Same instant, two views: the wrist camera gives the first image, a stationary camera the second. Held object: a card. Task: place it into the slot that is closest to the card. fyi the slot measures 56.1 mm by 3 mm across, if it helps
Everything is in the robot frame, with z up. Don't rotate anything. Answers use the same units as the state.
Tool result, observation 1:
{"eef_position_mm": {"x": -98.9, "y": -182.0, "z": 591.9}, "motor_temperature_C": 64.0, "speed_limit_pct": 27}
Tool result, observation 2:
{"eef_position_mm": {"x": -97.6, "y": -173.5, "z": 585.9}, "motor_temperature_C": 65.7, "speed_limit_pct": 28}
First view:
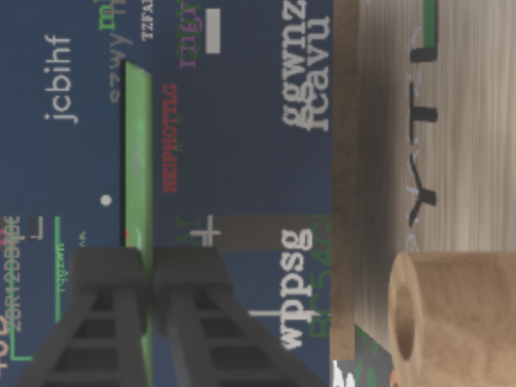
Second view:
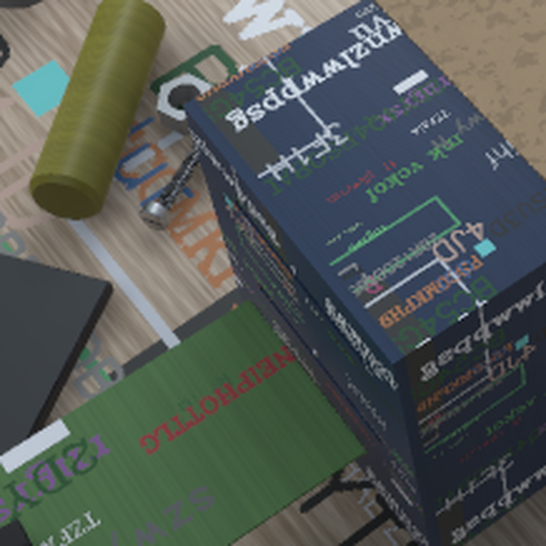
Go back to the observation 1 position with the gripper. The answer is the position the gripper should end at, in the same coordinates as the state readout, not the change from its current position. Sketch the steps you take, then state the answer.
Now at {"x": -97.6, "y": -173.5, "z": 585.9}
Move by {"x": -1.3, "y": -8.5, "z": 6.0}
x: -97.6 - 1.3 = -98.9
y: -173.5 - 8.5 = -182.0
z: 585.9 + 6.0 = 591.9
Answer: {"x": -98.9, "y": -182.0, "z": 591.9}
